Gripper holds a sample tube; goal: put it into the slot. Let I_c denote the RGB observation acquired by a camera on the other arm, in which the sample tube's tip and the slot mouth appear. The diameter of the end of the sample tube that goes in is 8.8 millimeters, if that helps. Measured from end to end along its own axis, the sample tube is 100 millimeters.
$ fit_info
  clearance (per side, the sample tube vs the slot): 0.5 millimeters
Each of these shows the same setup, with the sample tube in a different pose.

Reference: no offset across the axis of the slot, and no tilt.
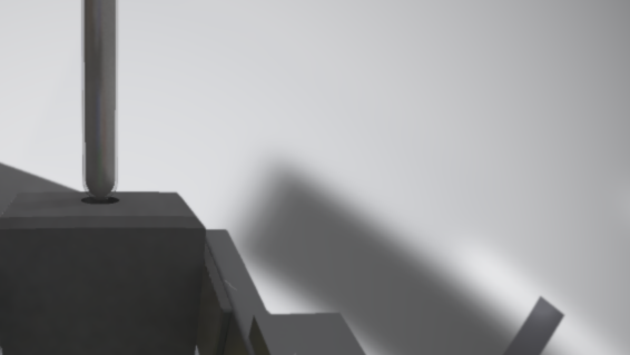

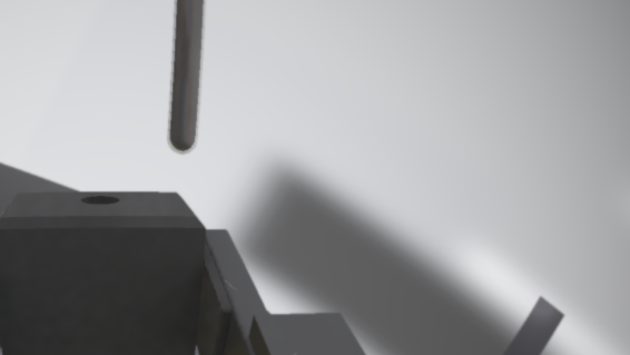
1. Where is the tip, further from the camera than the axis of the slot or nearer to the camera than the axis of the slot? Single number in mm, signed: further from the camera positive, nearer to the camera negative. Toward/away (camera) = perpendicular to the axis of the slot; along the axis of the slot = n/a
21.4
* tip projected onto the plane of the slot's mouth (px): (180,186)

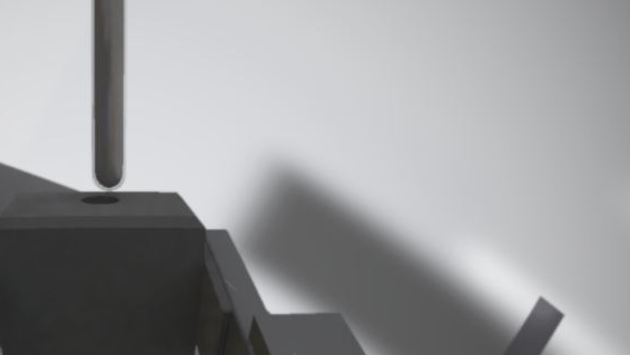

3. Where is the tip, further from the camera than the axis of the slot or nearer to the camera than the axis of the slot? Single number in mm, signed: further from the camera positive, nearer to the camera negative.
6.0
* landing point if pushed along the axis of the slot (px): (108,195)

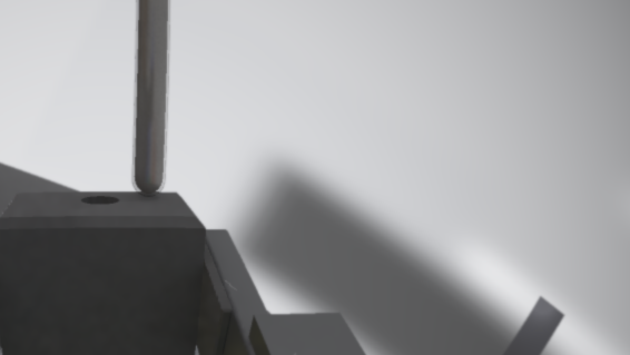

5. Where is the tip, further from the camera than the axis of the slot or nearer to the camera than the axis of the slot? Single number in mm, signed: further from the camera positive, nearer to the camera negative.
4.5
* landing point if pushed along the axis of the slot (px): (147,197)

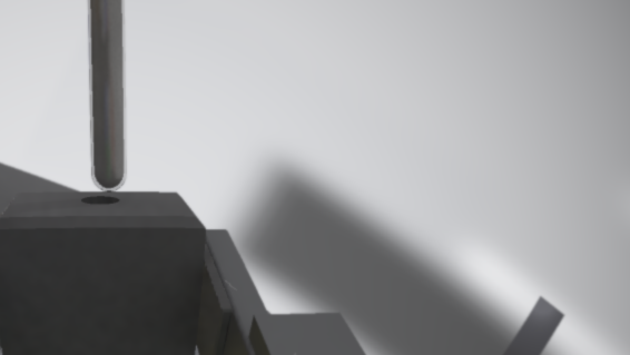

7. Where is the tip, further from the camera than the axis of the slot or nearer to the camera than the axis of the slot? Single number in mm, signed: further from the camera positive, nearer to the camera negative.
-0.5
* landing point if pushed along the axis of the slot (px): (109,200)

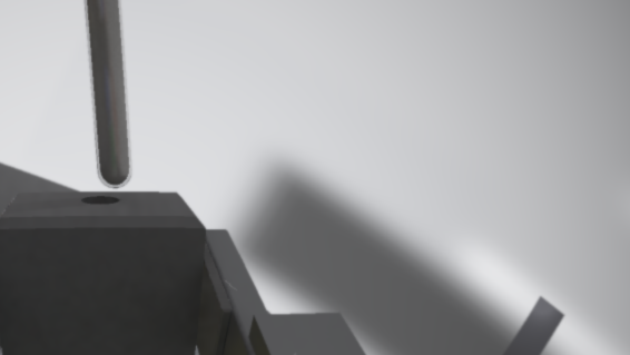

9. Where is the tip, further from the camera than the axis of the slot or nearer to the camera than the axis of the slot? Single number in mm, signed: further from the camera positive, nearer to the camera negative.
1.4
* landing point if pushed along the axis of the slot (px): (115,198)

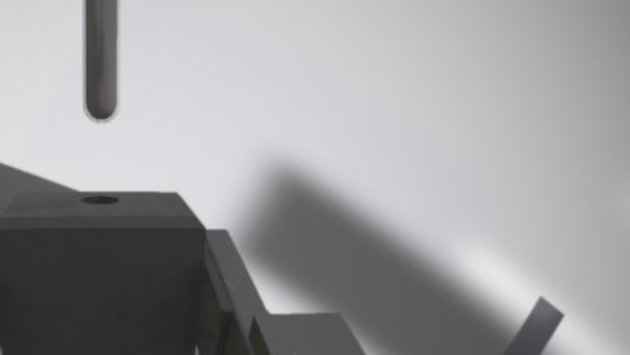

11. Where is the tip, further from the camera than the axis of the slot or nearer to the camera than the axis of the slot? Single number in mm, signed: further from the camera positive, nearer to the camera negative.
-0.4
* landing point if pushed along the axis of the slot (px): (101,200)

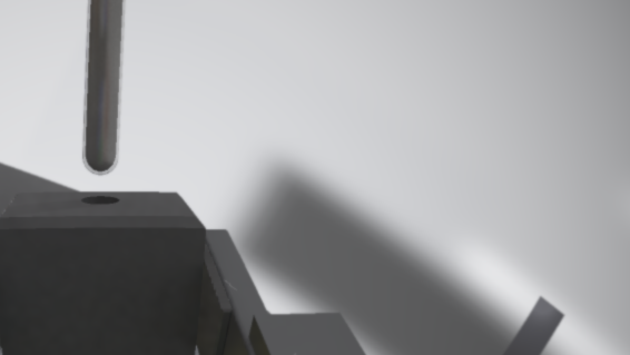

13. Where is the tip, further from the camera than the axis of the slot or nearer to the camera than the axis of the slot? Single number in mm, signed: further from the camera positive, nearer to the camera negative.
-2.0
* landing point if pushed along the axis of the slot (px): (99,201)
